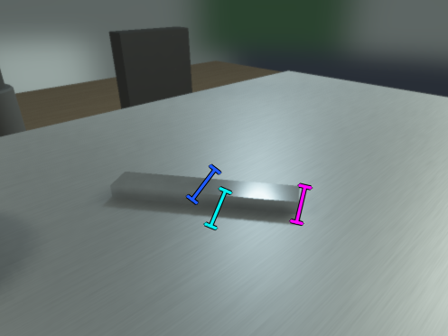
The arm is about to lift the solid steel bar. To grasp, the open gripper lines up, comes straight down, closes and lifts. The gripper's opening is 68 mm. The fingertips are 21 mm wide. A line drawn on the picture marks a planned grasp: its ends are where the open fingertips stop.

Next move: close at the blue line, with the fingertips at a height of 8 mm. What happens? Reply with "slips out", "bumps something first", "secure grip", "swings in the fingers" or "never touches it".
secure grip
